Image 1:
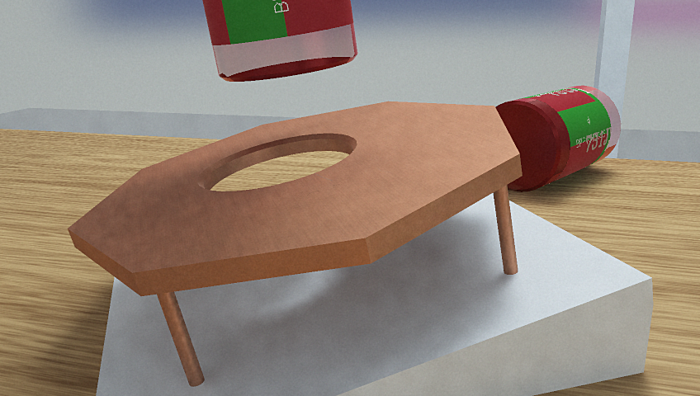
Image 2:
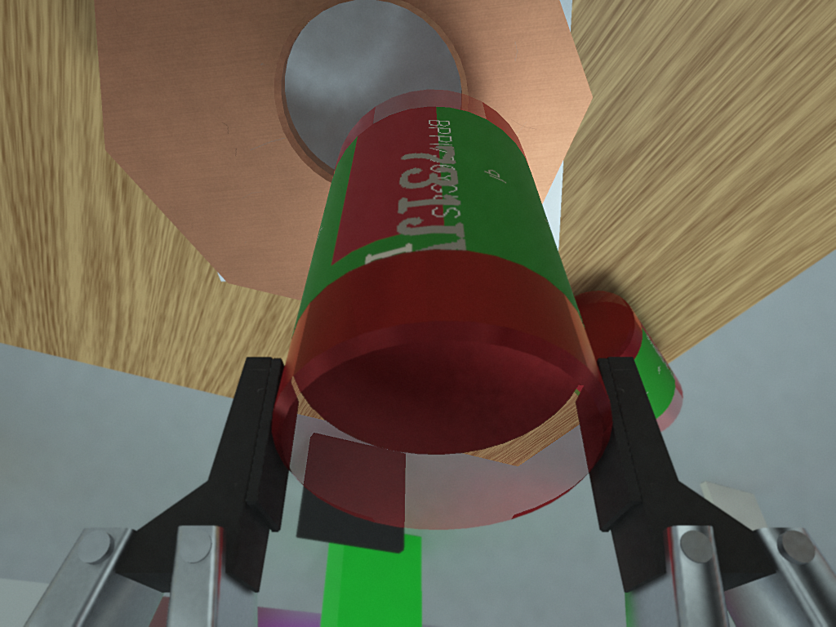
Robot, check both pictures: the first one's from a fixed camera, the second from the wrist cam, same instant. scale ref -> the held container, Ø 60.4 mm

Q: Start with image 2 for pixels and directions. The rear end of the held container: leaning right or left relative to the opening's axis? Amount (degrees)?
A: 2° right
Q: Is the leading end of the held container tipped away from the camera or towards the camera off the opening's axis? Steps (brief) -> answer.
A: If it were straight, the held container would be seen about 24° from end-on
It's seen about 28° from end-on
Its rear end leans 28 - 24 = 4° away from the camera, so its leading end points towards the camera
=> Towards
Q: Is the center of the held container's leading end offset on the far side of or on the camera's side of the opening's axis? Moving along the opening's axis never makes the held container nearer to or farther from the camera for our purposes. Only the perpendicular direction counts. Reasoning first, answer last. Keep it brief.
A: Image 2: leading end at [431, 184], opening at [371, 104]
Image 1: leading end at [289, 68], opening at [277, 159]
Let g be the gap along the axis, d the offset away from image 2's camera, and s the offset to the right in image 2
s ≈ 23.2 mm
In image 2 it looks 16.2 mm out along the axis: 0.3 g + 0.94 d - 0.18 s = 16.2
In image 1 it looks 36.8 mm out along the axis: 0.97 g - 0.04 d + 0.26 s = 36.8
Solving: g = 32.2 mm, d = 11.4 mm
=> Far side
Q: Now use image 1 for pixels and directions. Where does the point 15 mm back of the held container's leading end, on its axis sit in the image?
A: [283, 33]
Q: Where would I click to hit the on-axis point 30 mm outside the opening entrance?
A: [259, 89]
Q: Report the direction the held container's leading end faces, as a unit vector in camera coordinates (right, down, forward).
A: [0.15, 0.94, 0.32]
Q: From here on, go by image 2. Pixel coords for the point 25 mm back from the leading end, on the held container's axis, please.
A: [432, 226]
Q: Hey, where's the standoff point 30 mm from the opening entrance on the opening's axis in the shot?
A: [362, 134]
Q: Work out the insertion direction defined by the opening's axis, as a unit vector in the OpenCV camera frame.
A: [0.02, -0.61, 0.79]
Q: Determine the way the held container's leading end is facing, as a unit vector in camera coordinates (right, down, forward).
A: [0.00, -0.66, 0.75]
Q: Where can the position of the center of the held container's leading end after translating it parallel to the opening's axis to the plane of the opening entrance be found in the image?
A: [431, 147]
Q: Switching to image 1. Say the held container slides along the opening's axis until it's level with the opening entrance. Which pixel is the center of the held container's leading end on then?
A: [306, 139]
